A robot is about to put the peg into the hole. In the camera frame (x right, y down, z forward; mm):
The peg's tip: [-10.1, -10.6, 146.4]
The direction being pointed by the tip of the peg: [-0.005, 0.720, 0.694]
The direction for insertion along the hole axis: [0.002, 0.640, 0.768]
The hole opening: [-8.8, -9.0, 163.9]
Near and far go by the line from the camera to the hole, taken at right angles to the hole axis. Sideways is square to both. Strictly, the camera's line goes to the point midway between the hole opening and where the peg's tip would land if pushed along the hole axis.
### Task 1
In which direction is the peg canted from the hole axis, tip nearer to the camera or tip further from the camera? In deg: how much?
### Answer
Nearer, 6°
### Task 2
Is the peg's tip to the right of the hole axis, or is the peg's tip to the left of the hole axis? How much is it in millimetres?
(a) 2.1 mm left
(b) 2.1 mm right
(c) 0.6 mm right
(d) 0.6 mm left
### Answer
a
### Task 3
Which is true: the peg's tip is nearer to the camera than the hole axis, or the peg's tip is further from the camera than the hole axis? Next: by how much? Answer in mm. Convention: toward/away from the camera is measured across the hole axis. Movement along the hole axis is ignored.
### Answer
Nearer, 9.8 mm
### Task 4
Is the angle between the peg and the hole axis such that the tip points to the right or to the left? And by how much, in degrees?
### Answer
Left, 1°
